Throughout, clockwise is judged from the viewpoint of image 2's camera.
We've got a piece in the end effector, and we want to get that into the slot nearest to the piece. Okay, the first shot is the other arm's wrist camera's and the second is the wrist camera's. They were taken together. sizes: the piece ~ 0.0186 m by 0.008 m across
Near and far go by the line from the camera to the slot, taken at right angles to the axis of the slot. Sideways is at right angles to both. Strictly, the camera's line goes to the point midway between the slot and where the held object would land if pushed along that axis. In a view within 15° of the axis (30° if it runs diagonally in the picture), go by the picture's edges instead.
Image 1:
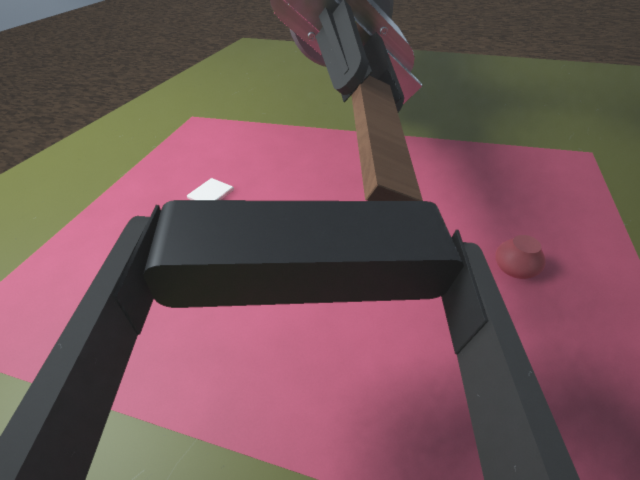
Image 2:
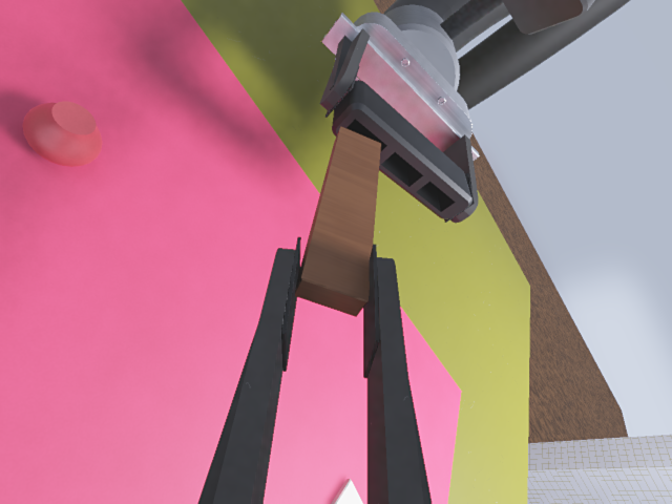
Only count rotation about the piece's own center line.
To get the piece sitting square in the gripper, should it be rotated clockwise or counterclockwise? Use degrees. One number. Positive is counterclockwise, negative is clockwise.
+16
